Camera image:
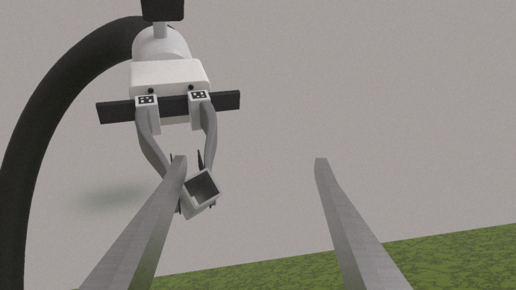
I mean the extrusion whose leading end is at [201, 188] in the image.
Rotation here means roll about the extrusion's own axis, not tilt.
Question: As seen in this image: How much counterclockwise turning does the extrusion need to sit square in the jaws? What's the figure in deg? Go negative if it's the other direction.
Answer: -20

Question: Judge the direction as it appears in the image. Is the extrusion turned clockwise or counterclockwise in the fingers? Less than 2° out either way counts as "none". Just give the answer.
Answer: Counterclockwise
